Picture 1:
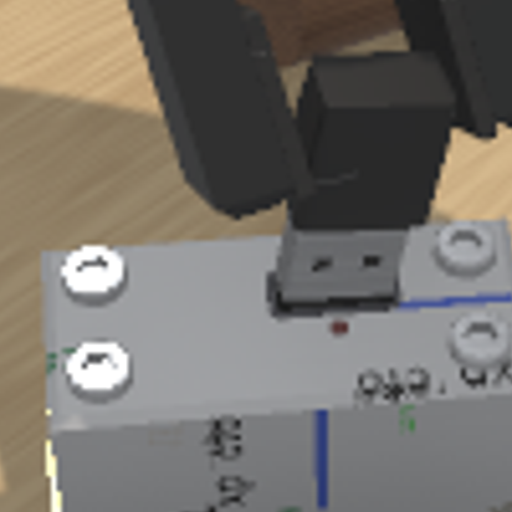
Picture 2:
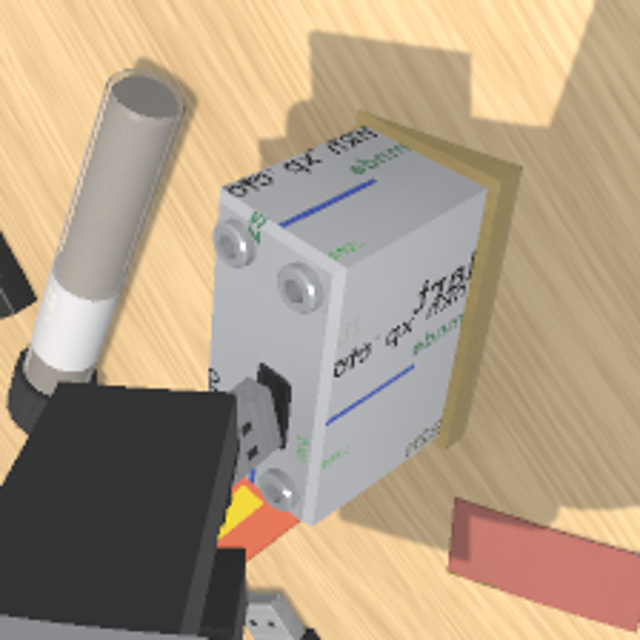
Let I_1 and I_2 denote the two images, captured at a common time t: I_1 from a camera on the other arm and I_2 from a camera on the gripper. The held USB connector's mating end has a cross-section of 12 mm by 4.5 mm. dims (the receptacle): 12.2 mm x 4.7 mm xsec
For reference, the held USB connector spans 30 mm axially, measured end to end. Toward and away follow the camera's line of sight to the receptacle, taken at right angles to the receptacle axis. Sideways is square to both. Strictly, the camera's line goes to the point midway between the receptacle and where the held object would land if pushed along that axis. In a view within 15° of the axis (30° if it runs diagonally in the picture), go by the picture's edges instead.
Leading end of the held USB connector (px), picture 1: (333, 283)
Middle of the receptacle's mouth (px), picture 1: (333, 290)
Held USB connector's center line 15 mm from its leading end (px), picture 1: (358, 184)
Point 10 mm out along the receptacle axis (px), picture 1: (333, 230)
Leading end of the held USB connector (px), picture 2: (265, 410)
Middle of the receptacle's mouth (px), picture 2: (272, 407)
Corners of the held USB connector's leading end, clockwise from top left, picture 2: (247, 375), (271, 388), (283, 444), (260, 431)
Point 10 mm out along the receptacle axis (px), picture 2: (219, 437)
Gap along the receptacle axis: 1 mm
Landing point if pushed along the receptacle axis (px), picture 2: (272, 407)
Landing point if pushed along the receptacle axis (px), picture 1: (333, 290)
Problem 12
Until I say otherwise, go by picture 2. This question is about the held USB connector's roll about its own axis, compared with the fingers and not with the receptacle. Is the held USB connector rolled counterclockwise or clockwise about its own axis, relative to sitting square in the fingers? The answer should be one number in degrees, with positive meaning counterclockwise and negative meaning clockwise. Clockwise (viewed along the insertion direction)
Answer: -6
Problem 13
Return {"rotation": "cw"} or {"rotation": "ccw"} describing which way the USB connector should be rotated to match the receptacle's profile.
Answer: {"rotation": "cw"}
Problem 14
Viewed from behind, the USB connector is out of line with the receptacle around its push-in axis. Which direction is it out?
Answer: Counterclockwise
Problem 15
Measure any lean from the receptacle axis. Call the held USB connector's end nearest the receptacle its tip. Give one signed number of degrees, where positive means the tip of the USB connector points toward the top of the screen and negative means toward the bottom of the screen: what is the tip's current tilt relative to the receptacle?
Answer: 9
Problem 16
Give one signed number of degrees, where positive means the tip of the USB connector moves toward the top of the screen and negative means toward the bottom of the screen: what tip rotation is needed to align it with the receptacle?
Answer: -9
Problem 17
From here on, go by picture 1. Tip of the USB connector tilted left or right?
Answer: Left
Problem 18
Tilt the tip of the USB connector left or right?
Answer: Right
